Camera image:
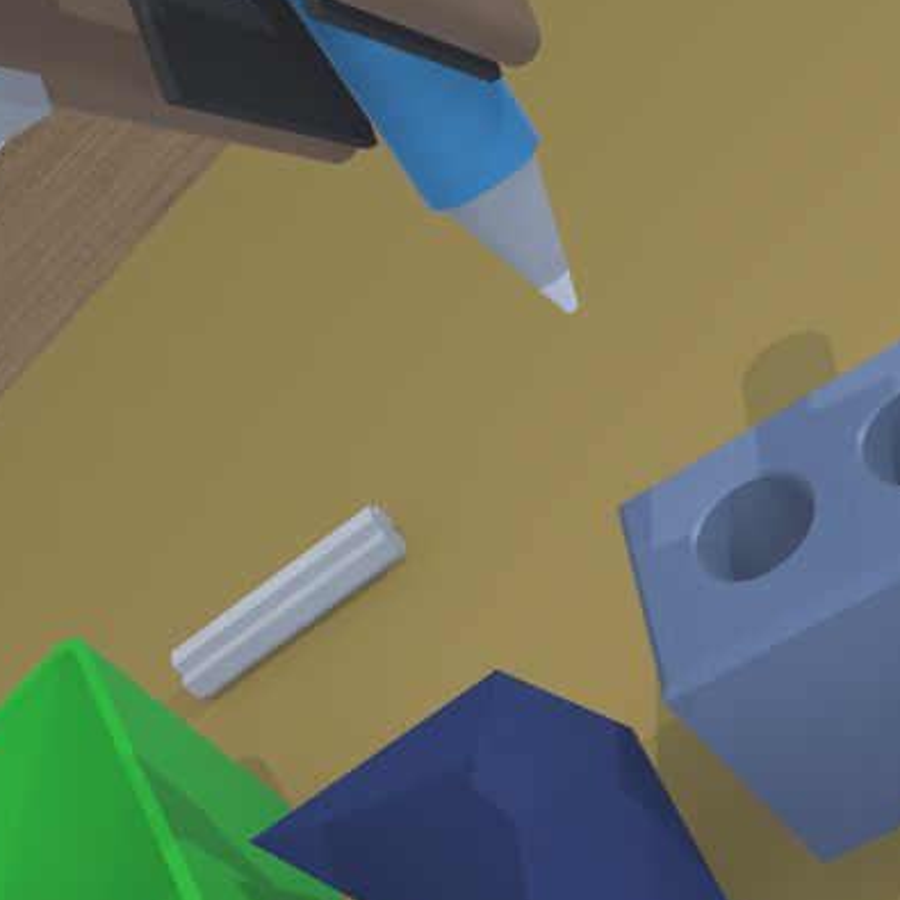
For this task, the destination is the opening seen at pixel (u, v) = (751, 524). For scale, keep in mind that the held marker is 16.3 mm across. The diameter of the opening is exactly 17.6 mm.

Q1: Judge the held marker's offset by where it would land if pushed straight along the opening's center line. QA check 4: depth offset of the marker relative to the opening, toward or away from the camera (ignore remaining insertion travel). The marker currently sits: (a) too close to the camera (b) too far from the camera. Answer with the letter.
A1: b
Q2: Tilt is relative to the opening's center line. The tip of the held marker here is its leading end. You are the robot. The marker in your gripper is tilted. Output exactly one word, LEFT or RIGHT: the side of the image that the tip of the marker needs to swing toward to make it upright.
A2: RIGHT
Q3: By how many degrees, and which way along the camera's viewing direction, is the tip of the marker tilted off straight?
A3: 8° toward the camera
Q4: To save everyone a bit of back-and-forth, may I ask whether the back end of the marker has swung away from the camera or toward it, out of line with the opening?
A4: Away
